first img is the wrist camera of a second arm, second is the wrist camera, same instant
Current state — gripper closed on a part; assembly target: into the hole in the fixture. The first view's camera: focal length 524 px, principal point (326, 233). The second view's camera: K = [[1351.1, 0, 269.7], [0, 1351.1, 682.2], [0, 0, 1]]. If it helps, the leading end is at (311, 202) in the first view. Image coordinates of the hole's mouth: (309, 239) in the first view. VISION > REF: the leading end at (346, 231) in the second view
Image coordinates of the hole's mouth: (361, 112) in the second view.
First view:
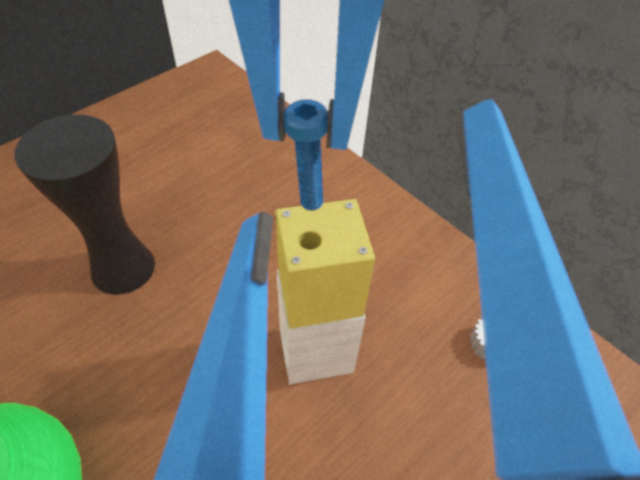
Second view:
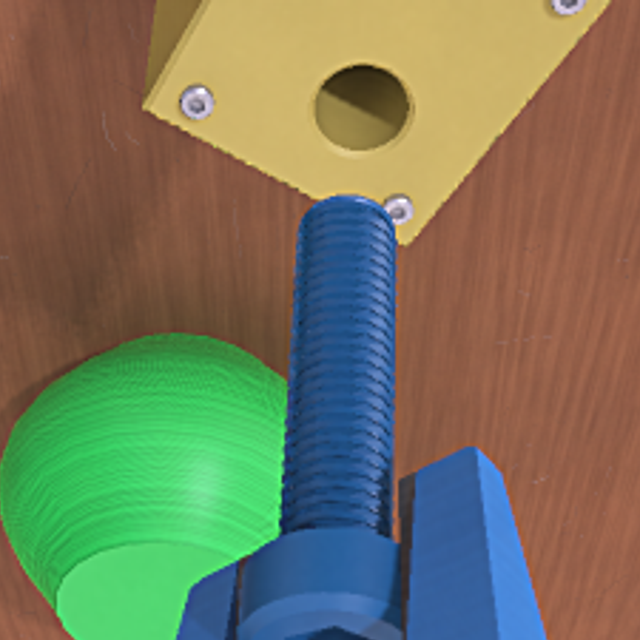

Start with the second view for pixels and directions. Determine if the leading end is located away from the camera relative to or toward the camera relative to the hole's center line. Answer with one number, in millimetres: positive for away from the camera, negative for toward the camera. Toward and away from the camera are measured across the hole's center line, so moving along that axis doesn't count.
-2.5
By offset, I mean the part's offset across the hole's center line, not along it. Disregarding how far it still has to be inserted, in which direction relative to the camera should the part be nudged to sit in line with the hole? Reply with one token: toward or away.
away
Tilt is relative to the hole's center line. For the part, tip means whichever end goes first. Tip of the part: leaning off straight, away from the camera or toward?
Toward
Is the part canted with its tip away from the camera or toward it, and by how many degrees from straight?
Tip toward the camera, 4°
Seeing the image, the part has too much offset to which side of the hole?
The left
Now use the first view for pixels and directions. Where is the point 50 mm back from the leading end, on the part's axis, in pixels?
(306, 127)
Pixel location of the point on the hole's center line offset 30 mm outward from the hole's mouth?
(311, 203)
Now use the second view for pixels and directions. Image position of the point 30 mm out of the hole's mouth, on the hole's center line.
(363, 264)
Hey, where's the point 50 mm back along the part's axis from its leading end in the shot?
(334, 580)
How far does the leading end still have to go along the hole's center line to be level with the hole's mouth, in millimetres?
27.1 mm
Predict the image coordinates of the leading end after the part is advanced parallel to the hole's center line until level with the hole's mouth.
(346, 95)
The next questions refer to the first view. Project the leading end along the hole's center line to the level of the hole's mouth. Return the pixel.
(310, 235)
